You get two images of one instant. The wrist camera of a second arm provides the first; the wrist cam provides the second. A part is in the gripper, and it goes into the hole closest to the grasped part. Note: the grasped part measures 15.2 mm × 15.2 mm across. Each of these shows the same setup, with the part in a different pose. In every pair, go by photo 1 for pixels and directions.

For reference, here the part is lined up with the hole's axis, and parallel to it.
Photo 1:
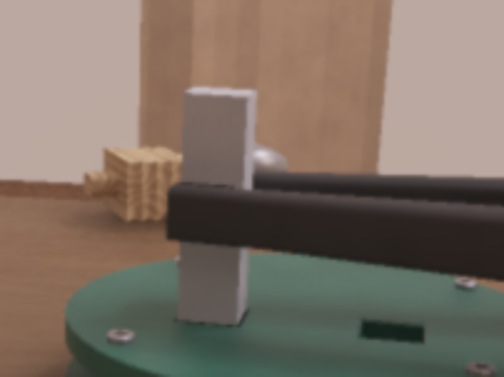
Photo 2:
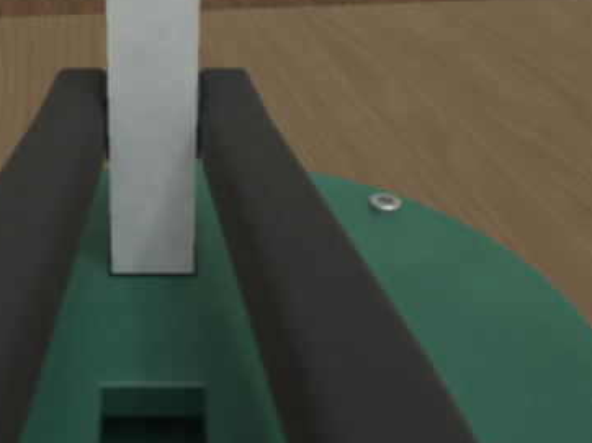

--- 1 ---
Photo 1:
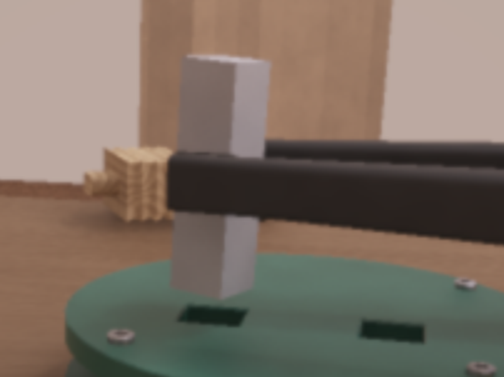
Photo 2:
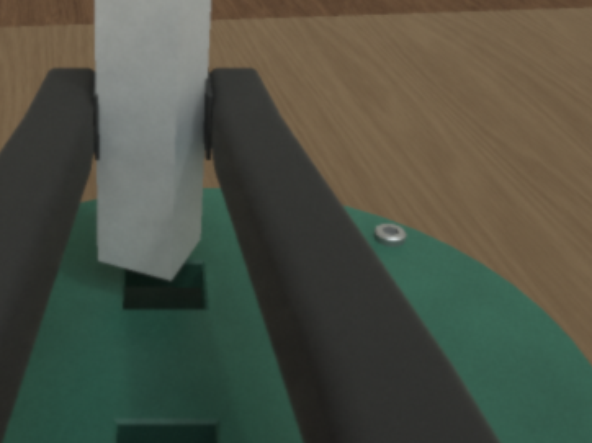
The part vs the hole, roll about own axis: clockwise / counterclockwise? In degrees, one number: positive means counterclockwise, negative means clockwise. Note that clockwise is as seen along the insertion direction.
-24
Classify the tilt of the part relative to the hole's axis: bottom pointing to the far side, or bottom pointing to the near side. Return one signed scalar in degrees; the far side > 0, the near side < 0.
0
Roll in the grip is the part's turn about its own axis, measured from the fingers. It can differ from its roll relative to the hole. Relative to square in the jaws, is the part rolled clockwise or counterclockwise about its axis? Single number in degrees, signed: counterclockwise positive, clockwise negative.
-24
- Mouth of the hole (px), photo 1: (212, 315)
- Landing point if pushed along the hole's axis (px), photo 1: (210, 318)

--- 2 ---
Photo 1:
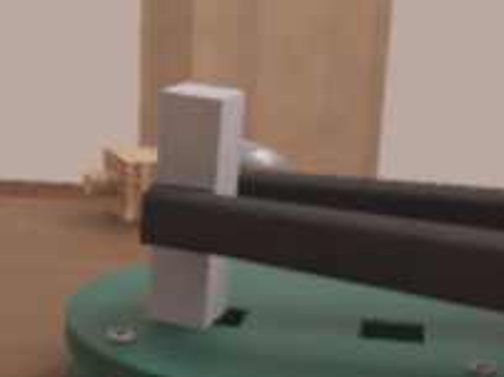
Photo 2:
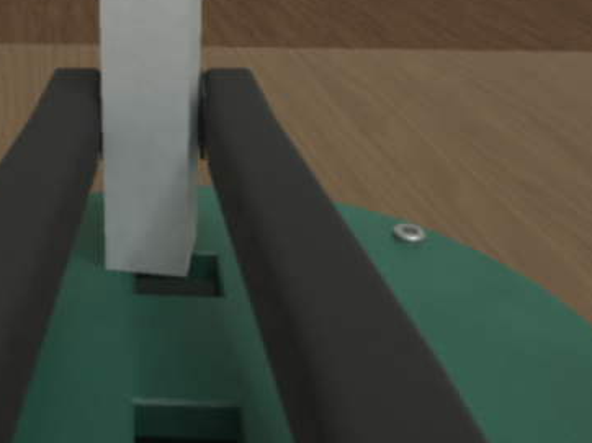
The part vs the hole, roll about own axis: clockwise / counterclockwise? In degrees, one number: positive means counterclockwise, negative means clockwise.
-11
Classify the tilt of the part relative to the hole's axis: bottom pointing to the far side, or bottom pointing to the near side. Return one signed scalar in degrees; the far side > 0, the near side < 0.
+4
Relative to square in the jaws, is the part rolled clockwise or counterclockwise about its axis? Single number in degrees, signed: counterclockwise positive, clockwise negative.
-10
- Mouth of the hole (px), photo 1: (212, 315)
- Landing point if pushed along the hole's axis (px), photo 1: (186, 318)

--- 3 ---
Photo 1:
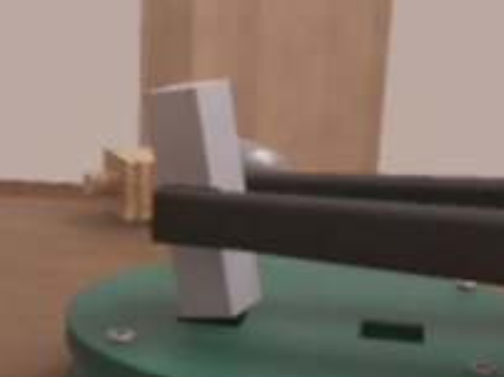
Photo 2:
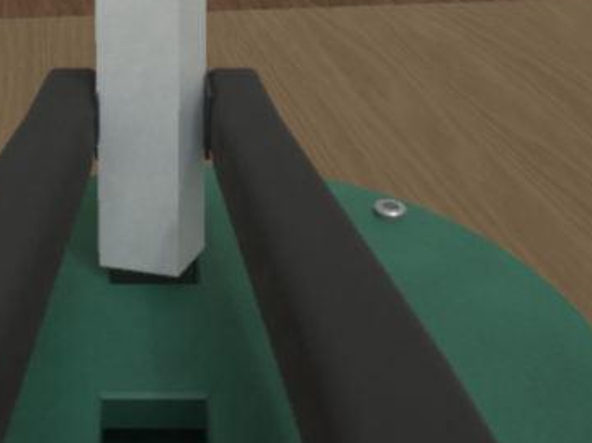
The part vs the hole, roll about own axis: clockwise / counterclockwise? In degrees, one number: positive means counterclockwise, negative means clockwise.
-21
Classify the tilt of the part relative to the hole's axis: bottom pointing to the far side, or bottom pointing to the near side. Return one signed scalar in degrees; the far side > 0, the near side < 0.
-2
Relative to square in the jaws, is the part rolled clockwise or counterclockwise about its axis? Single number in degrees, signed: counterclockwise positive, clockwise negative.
-21
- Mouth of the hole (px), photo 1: (212, 315)
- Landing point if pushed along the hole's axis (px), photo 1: (221, 315)

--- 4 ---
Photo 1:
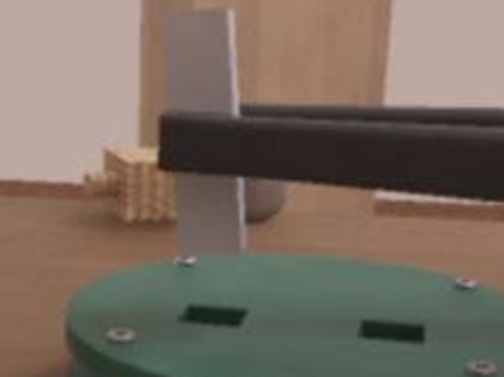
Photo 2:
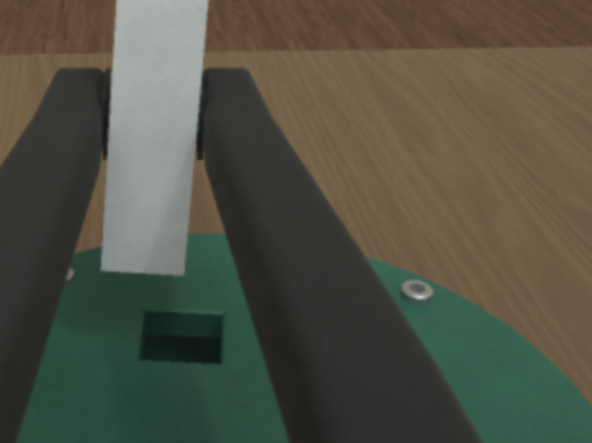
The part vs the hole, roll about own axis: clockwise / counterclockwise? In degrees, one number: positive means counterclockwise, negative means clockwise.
+5
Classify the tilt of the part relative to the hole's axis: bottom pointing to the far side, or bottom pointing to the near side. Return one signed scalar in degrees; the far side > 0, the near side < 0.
-5
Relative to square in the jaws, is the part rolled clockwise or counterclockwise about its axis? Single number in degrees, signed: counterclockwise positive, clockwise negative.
0
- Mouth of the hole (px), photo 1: (212, 315)
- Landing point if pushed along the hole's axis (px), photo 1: (210, 323)

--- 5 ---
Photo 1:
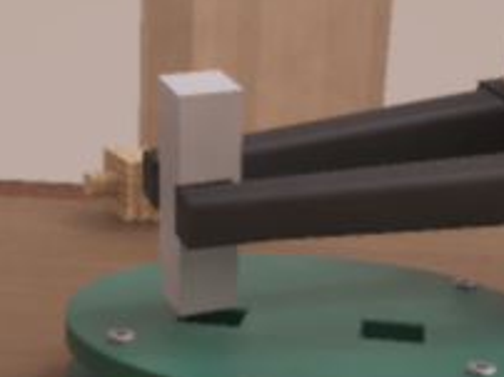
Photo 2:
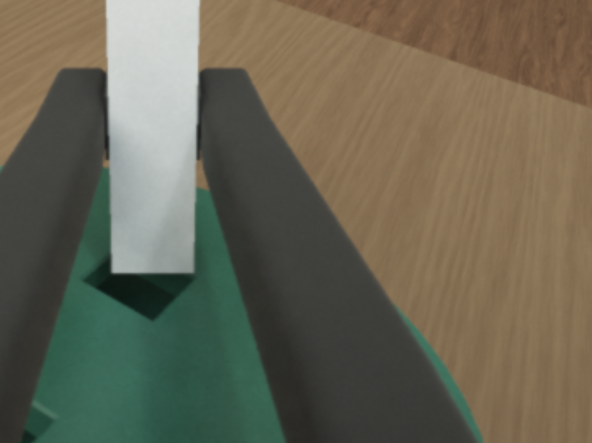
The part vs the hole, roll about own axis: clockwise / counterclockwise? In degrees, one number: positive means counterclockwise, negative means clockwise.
+31
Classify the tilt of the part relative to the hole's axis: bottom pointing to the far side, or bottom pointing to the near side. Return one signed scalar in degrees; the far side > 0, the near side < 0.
+12
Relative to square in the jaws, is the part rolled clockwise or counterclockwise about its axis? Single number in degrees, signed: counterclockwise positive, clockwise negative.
0
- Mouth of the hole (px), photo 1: (212, 315)
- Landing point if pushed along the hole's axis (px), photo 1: (197, 313)
